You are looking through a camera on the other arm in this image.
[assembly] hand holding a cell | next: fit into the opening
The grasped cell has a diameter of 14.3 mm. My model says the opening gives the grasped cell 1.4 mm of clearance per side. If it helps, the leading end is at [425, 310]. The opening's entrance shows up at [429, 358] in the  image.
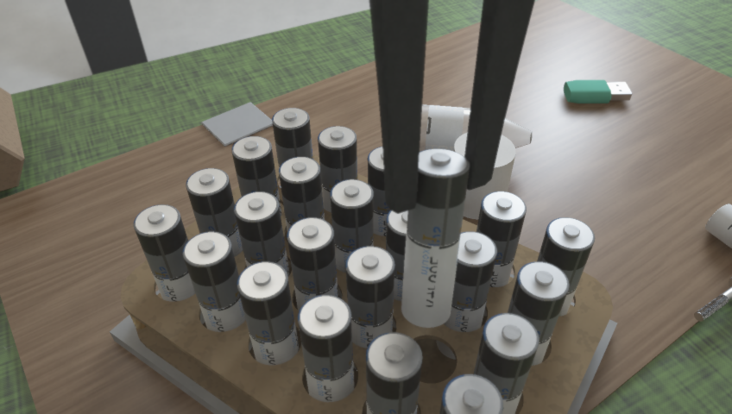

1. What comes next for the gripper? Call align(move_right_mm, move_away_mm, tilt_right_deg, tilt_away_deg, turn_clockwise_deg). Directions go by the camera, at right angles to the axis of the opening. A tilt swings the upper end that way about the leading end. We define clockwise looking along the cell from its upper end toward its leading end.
align(2.6, -3.4, 0, -10, 0)

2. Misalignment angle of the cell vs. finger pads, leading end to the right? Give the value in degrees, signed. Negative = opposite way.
-5
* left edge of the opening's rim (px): [401, 354]
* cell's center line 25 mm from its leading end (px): [432, 242]
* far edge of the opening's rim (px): [431, 335]
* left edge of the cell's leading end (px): [401, 307]
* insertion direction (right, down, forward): [0.01, 0.72, 0.69]
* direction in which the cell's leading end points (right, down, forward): [-0.01, 0.83, 0.56]
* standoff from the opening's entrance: 19.5 mm
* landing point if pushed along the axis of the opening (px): [421, 347]
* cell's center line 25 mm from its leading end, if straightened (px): [431, 253]
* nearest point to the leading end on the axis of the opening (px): [433, 321]
